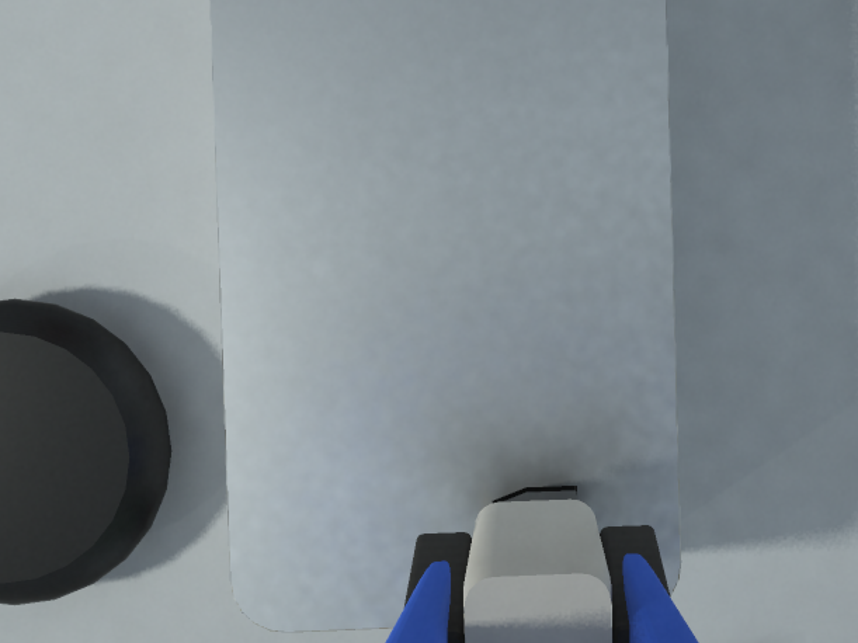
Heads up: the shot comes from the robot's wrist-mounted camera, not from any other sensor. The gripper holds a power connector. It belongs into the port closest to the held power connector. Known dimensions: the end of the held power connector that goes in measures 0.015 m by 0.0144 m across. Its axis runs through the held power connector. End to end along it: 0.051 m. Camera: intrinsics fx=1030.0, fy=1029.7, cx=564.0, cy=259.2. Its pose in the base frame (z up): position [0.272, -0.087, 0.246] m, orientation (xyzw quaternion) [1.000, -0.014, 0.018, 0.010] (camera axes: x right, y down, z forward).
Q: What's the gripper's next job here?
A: It's lined up and straight, so guide it straight in.
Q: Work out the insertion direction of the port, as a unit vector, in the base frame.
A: [0.00, 0.00, -1.00]
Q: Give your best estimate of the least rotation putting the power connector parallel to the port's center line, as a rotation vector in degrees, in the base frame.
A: [0, 0, 0]
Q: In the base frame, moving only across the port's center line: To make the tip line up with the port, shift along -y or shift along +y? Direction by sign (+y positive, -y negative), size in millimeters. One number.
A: 0
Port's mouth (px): (535, 528)
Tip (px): (535, 531)
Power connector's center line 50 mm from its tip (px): (538, 637)
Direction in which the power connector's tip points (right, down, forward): [-0.04, -0.02, 1.00]
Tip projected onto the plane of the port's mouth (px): (535, 526)
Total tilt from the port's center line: 0.0°
